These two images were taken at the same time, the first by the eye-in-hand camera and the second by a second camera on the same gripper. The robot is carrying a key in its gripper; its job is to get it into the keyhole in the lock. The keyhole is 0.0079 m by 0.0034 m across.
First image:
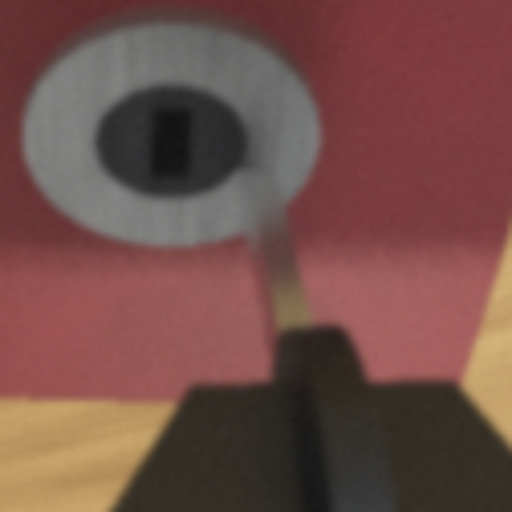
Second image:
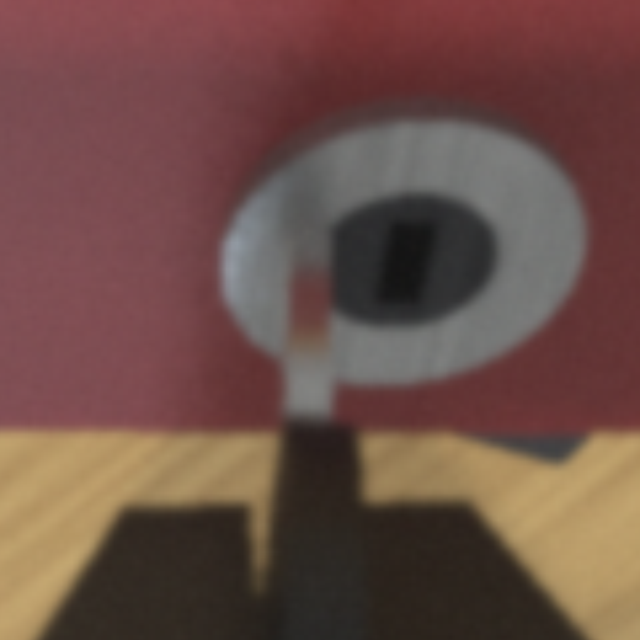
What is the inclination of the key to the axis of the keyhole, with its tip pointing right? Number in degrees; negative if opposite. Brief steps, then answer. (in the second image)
Tip at (307, 226)
30 mm back along its center line: (301, 610)
If it were straight, that would be at (356, 609)
The difference has a component of 55.0 px left
At about 18.56 px/mm, that's 55.0 / 18.56 = 3.0 mm
Its tail end leans asin(3.0 / 30) = 6° that way, so its tip points right
=> 6
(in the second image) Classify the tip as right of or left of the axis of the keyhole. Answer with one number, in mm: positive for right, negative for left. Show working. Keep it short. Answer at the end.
Tip at (307, 226), keyhole at (405, 263)
Gap along the axis ≈ 0.3 mm
Pushed straight in, it lands at (306, 223)
Its miss has a component of 90.9 px left
Scale that way ≈ 14.84 px/mm
Offset = 90.9 / 14.84 = 6.1 mm
=> -6.1
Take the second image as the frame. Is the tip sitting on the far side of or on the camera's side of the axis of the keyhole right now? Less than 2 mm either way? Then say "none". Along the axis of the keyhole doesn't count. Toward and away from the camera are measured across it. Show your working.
The second image: tip at (307, 226), keyhole at (405, 263)
The first image: tip at (253, 178), keyhole at (171, 144)
Let g be the gap along the axis, d the offset away from the second image's camera, and s the offset to the right in the second image
s ≈ -6.1 mm
In the second image it looks -3.6 mm out along the axis: 0.72 g + 0.7 d + 0.03 s = -3.6
In the first image it looks 3.0 mm out along the axis: 0.67 g - 0.72 d + 0.17 s = 3.0
Solving: g = 0.4 mm, d = -5.3 mm
=> camera's side
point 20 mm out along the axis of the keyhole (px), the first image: (171, 328)
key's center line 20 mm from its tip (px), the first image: (292, 360)
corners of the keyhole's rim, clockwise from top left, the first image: (151, 108), (192, 108), (189, 178), (150, 177)
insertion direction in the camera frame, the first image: [0.00, -0.69, 0.73]
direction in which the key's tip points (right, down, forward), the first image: [-0.10, -0.68, 0.73]
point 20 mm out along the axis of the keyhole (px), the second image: (449, 497)
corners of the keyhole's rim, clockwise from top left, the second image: (390, 220), (439, 221), (420, 303), (373, 302)
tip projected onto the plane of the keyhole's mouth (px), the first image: (253, 176)
